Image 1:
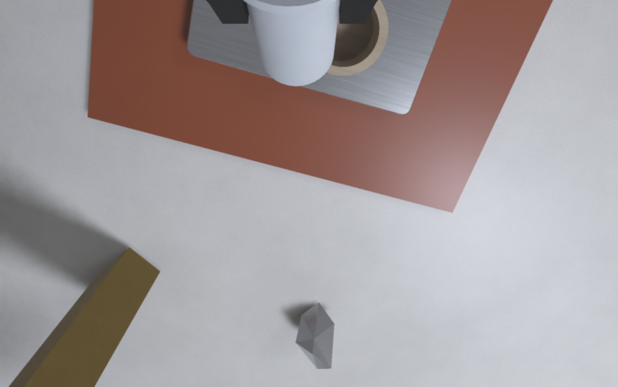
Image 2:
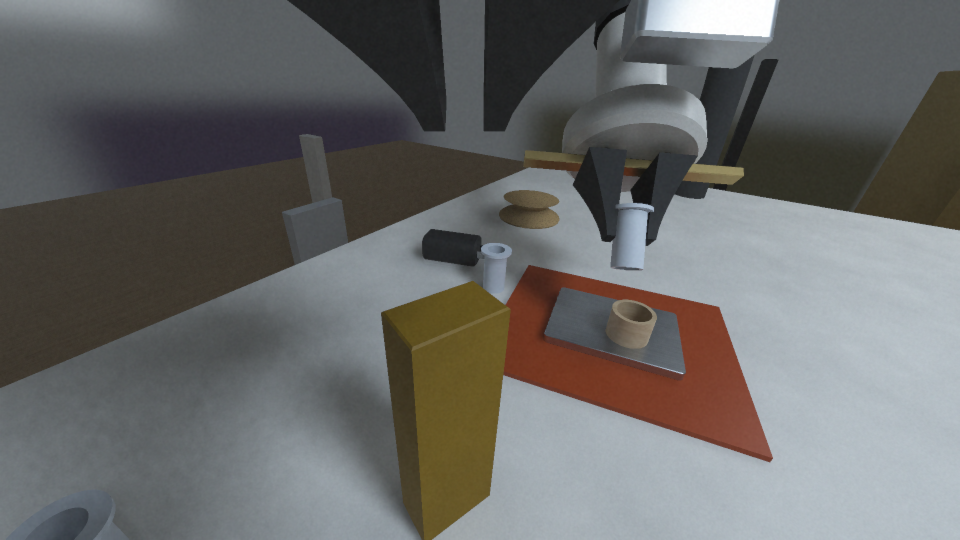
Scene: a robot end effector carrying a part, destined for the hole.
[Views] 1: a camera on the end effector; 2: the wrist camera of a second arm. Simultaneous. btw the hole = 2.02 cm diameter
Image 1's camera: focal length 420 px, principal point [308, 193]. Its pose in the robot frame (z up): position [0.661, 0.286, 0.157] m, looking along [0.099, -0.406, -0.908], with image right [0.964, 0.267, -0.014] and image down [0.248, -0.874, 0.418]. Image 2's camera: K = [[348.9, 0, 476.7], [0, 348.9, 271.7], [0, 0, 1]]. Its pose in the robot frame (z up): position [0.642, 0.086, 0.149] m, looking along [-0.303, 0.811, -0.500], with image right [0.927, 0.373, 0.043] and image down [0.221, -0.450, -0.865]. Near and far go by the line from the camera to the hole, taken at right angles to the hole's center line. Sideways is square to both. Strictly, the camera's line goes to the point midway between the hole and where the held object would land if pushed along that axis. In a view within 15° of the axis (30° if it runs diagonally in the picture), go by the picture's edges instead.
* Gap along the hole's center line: 30 mm
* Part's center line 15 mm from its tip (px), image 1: [294, 11]
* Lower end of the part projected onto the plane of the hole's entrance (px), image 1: [300, 39]
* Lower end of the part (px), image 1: [296, 50]
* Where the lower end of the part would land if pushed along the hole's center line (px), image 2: [613, 311]
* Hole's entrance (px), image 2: [634, 311]
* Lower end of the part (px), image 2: [626, 268]
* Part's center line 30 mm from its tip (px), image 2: [630, 215]
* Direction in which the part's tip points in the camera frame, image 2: [-0.11, 0.99, -0.07]
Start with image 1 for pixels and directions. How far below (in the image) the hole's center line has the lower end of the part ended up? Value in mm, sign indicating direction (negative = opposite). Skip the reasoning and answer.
+2
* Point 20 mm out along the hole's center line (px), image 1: [349, 36]
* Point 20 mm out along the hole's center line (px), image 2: [643, 283]
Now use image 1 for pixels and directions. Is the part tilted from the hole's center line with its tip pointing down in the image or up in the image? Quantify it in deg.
Down, 34 deg
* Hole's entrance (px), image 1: [344, 30]
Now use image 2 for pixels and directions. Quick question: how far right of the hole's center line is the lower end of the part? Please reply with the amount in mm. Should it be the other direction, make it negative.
-11
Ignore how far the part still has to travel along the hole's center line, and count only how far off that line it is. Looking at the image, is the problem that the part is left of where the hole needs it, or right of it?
It's left of it.
